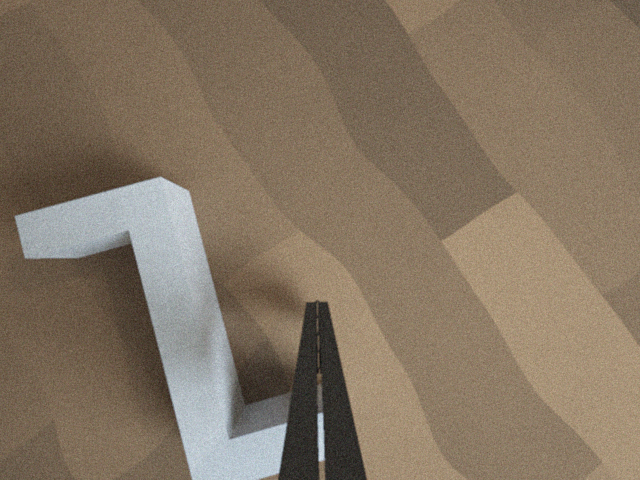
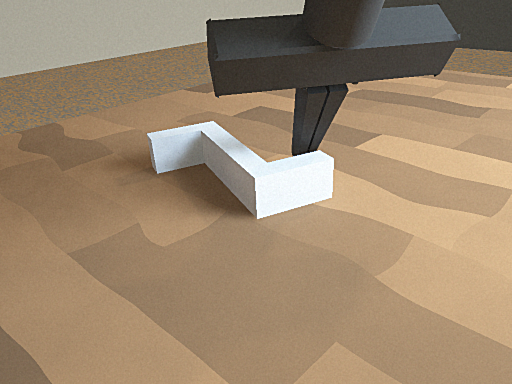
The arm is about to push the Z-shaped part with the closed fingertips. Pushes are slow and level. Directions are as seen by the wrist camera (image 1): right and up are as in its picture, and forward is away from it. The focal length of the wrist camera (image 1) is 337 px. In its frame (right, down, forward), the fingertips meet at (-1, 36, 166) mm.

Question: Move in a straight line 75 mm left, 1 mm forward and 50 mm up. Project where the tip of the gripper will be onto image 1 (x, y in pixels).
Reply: (165, 213)

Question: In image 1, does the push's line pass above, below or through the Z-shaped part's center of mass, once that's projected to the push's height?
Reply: Above it

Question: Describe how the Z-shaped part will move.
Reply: It slides, and turns counterclockwise by about 10° (seen from above).

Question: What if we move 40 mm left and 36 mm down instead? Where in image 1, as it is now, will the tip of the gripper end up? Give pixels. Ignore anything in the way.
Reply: (235, 387)
